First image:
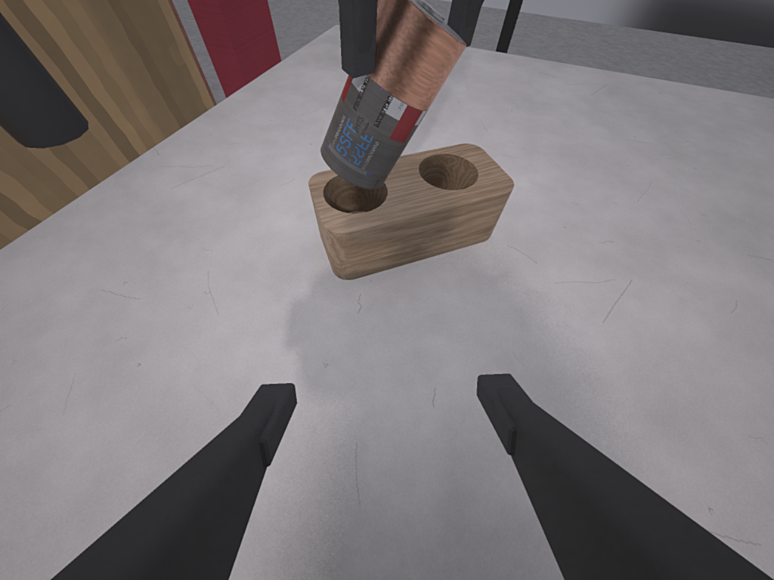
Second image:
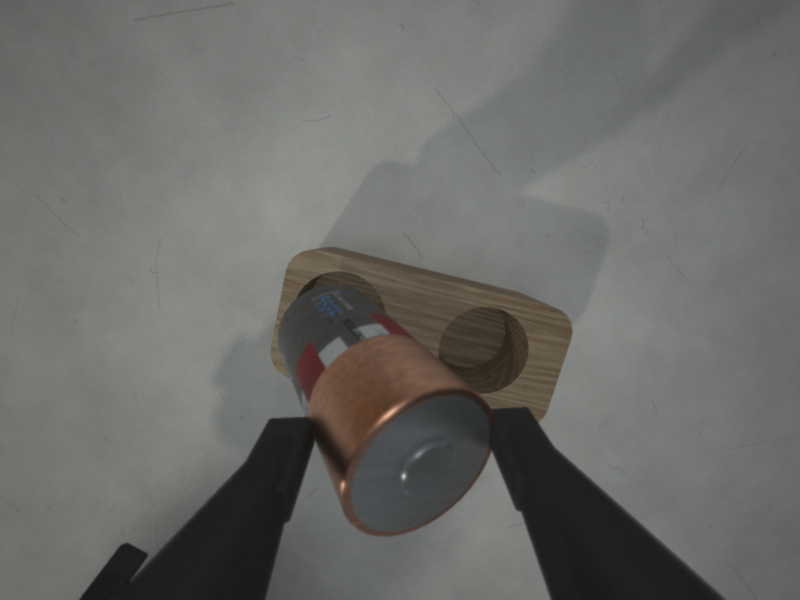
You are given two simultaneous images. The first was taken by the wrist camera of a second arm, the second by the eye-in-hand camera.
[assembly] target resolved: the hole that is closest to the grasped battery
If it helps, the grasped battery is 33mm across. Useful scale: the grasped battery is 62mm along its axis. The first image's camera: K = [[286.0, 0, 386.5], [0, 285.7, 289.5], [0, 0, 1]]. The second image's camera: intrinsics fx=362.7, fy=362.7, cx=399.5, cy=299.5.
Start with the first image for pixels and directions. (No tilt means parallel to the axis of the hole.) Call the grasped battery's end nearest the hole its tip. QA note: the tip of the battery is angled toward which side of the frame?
Left
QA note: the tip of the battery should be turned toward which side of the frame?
Right
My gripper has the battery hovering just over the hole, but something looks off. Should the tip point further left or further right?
Further right.
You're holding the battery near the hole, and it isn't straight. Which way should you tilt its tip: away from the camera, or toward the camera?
away
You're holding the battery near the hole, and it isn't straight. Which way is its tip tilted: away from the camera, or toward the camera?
toward
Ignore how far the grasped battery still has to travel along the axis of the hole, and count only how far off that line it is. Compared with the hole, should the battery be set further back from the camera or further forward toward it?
Further back
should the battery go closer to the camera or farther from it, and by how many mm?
farther from the camera, 1.4 mm
